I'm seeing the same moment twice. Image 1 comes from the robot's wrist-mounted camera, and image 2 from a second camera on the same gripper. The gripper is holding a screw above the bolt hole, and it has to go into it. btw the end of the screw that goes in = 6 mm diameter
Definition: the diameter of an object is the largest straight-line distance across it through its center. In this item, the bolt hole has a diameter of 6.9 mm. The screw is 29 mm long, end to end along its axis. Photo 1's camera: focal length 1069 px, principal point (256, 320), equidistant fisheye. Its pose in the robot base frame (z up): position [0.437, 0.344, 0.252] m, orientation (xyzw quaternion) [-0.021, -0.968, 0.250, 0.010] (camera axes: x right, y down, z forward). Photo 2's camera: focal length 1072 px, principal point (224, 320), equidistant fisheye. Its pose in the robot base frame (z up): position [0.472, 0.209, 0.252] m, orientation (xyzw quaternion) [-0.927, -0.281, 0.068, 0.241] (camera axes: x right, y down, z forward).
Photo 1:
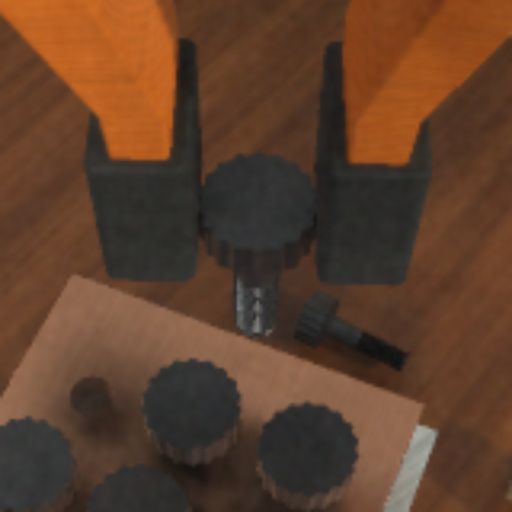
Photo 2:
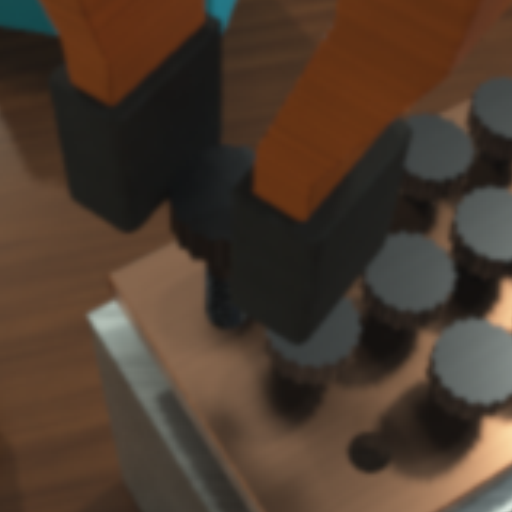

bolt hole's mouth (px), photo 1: (91, 396)
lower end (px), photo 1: (255, 320)
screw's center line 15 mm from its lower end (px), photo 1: (256, 263)
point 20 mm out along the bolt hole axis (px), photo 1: (73, 336)
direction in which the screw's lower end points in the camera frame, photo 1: [-0.01, 0.48, 0.87]
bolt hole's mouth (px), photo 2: (369, 452)
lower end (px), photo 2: (226, 312)
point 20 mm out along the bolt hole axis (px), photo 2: (389, 397)
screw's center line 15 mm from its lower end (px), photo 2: (227, 255)
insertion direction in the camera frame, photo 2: [-0.01, 0.48, 0.87]
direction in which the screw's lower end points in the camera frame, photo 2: [-0.01, 0.48, 0.87]
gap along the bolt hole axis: 20.3 mm
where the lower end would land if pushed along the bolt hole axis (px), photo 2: (224, 375)
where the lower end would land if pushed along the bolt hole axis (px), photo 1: (254, 382)

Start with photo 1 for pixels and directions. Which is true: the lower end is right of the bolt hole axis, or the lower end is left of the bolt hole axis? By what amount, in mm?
25.7 mm right

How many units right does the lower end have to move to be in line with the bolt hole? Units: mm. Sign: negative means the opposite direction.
-25.7

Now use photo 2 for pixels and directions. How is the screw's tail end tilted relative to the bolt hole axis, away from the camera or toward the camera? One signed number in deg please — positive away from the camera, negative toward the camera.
0
